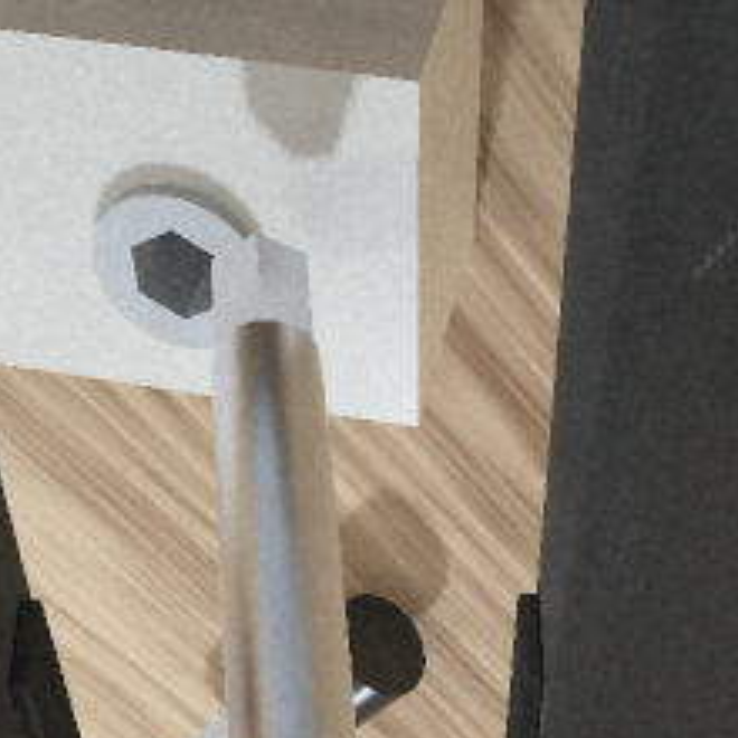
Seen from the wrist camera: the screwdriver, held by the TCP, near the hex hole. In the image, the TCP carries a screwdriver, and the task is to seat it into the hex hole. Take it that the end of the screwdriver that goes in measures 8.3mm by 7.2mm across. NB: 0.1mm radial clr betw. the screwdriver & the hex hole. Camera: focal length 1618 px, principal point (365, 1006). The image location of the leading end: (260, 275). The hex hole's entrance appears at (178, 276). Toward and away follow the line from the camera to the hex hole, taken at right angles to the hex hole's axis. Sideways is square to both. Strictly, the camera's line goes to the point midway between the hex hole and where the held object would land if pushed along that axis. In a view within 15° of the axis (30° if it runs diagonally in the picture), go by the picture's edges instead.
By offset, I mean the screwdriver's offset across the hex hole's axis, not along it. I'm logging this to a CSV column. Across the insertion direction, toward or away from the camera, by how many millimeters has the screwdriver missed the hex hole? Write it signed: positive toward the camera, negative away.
8.3
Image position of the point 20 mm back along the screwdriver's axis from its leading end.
(273, 465)
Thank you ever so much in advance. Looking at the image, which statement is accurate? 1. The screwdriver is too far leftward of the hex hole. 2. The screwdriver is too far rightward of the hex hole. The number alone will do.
2
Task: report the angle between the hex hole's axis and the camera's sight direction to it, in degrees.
44
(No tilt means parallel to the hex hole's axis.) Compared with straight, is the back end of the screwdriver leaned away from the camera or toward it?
Toward the camera
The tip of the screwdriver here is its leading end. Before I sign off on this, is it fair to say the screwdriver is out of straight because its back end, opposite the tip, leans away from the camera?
No
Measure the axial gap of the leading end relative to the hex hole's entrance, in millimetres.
4.9
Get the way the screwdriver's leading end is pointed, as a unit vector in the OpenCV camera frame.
[-0.08, -0.88, 0.46]
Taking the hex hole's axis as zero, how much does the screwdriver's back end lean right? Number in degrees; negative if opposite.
16
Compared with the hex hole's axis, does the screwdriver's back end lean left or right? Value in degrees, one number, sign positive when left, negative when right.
-16
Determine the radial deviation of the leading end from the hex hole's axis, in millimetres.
10.2
